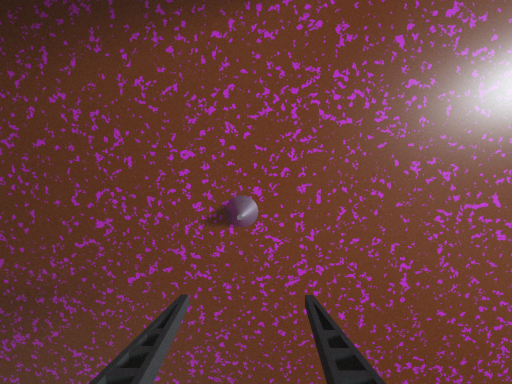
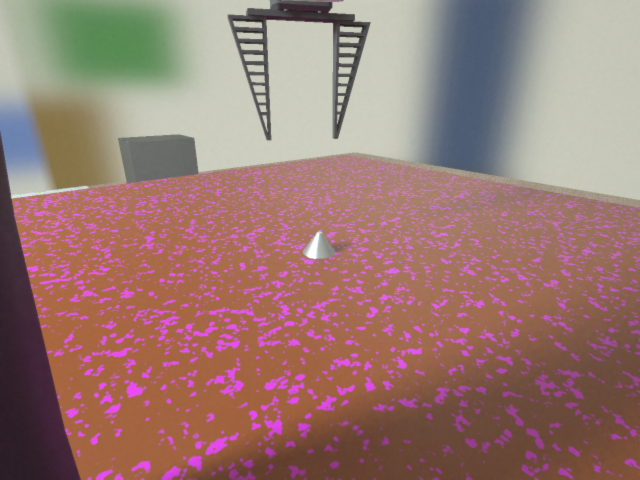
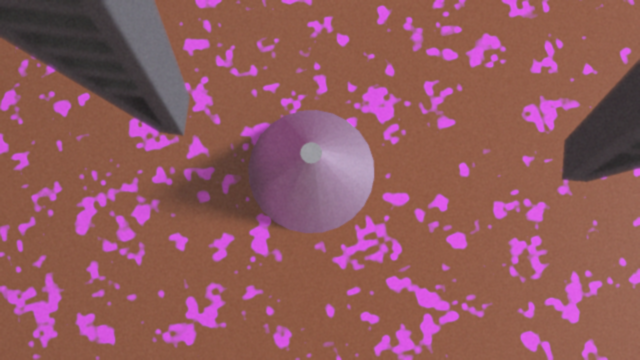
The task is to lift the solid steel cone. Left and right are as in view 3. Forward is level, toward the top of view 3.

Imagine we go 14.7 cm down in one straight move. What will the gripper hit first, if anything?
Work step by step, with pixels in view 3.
Path of the gripper's tip: (374, 137) to (347, 245)
Height above the table: 13.3 cm to -1.3 cm
After 13.5 cm, a finger hits the table at (470, 242).
Answer: The table
